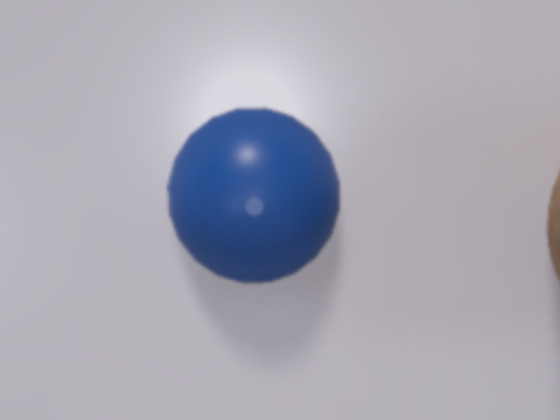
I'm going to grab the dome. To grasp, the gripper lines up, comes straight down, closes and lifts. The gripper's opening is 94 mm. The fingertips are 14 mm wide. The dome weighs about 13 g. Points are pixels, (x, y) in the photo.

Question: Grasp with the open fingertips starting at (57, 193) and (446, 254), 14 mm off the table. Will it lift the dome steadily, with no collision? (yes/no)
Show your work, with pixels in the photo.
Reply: Way in: clear.
The fingers overlap it by 8 mm from their tips.
They meet a corner or a slope.
That's too steep for friction to hold.
Answer: no
